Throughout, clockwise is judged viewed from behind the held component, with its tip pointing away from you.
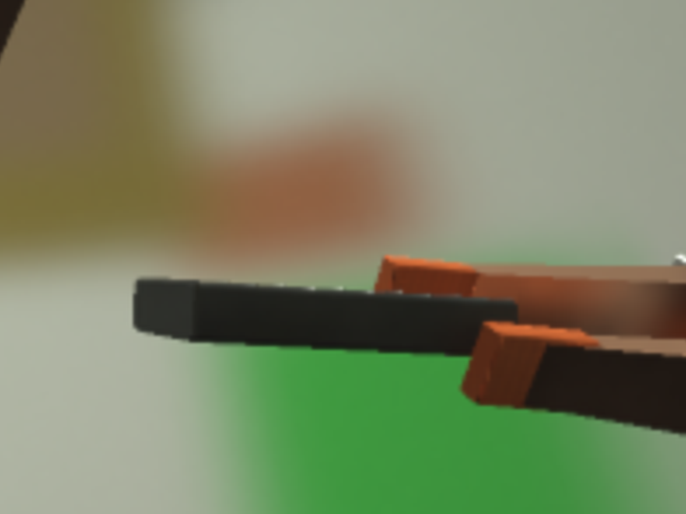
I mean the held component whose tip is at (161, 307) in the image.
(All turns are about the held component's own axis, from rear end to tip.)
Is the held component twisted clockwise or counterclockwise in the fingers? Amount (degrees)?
clockwise, 22 deg
